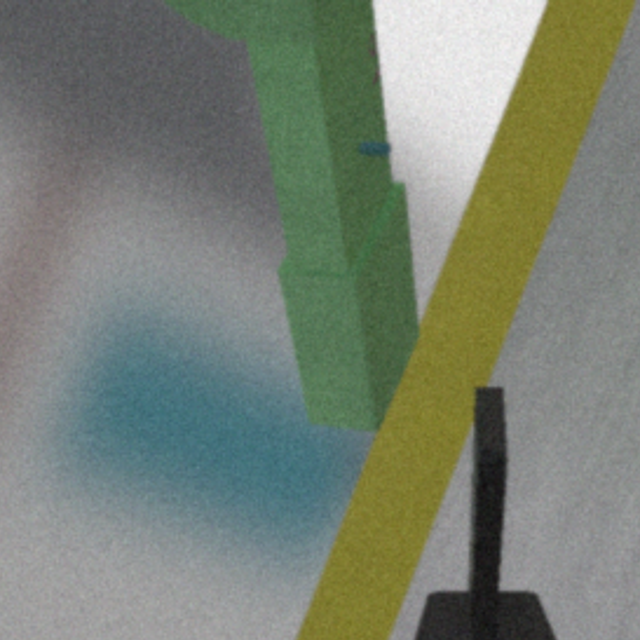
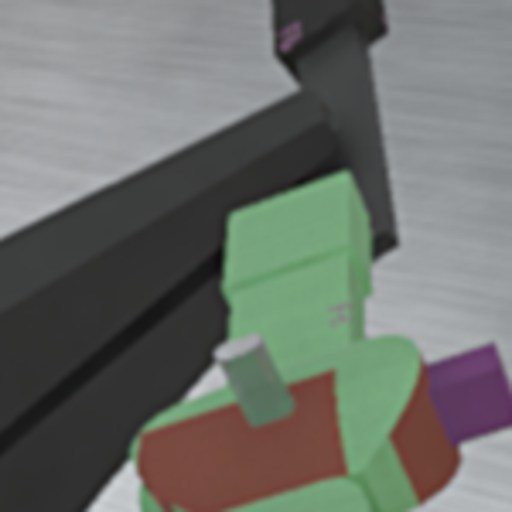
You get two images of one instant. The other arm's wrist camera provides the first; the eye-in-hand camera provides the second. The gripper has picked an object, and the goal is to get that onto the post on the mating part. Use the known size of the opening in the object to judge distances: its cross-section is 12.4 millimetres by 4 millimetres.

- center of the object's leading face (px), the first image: [366, 378]
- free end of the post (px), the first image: [491, 416]
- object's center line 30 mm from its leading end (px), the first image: [324, 92]
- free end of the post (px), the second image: [357, 264]
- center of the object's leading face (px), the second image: [299, 217]
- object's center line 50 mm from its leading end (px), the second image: [295, 461]
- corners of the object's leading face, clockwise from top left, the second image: [228, 214], [348, 169], [370, 220], [251, 262]
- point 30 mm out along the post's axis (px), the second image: [373, 407]
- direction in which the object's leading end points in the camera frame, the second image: [0.04, -0.62, 0.79]
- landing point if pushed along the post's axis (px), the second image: [297, 195]
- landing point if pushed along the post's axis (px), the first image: [368, 416]
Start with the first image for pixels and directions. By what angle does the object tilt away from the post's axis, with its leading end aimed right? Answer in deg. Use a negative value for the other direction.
4
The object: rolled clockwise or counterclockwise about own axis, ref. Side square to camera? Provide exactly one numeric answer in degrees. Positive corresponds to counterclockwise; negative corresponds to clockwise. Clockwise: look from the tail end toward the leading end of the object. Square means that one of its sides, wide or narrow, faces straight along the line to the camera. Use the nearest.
-22
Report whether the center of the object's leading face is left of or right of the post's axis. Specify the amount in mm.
left, 12.9 mm
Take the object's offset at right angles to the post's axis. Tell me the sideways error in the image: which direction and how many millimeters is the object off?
Left, 12.9 mm
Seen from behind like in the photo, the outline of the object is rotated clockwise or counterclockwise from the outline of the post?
clockwise
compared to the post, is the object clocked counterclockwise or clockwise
clockwise
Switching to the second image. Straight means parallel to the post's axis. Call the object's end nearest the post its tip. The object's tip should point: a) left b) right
a
